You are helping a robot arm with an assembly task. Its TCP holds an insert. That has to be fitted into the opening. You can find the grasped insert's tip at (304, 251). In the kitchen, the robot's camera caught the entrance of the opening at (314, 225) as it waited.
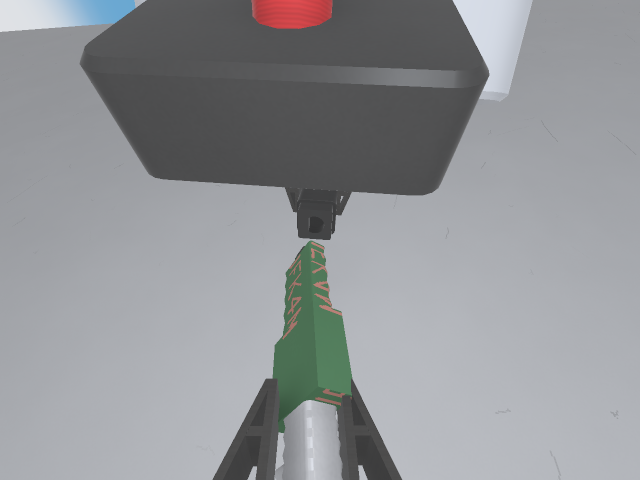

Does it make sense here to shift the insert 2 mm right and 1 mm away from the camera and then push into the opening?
No. Swing the insert's tail end 9° left, pivoting on its tip. Turn it 31° counterclockwise, as seen from its tail end. Then make that move, and push it straight in.
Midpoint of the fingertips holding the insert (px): (309, 394)
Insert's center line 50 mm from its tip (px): (308, 376)
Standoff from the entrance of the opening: 23 mm
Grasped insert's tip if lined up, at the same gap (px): (308, 254)
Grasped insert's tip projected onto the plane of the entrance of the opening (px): (310, 222)
